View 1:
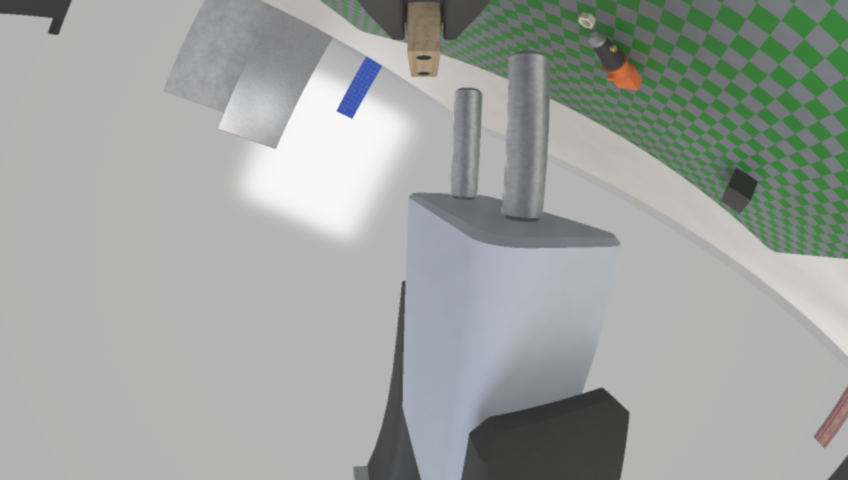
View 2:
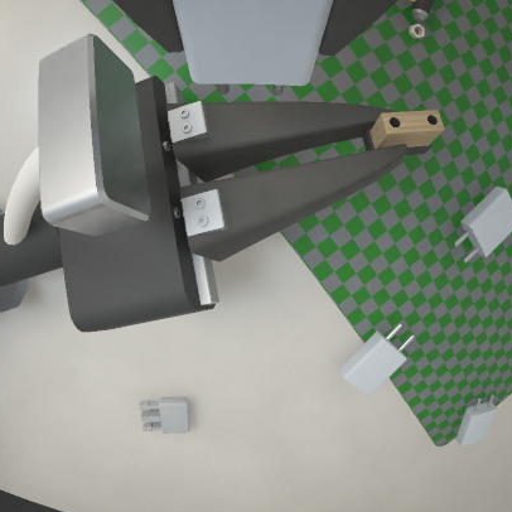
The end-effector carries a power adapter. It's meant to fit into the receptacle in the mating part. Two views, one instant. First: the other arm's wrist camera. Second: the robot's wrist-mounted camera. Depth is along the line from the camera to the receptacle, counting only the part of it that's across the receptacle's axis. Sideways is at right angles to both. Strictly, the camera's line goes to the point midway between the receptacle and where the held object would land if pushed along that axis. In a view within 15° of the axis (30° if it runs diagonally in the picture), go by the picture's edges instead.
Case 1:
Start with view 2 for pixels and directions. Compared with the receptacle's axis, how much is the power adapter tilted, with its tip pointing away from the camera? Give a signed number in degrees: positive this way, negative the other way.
2
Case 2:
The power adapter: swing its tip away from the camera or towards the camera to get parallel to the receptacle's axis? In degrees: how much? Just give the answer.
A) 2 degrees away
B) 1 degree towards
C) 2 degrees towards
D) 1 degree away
C
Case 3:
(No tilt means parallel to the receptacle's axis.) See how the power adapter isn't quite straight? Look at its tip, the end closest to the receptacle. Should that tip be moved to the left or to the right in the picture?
Right
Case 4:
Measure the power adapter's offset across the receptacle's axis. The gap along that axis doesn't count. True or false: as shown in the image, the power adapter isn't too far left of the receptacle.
False
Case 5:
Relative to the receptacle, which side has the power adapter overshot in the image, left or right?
Left
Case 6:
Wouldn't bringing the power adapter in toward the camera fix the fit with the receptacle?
No
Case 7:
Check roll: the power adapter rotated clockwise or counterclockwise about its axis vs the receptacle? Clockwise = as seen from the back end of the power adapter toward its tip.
clockwise
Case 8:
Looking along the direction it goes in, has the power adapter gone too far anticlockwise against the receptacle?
No
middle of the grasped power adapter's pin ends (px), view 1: (493, 75)
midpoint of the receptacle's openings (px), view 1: (423, 66)
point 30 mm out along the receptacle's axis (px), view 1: (423, 149)
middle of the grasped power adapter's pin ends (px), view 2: (250, 90)
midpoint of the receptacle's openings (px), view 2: (414, 121)
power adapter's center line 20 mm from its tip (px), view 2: (250, 60)
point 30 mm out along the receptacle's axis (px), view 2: (441, 87)
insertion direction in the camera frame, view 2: [0.01, 0.04, 1.00]
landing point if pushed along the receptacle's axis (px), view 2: (249, 120)
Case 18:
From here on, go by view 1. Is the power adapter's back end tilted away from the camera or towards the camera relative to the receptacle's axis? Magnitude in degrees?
0 degrees
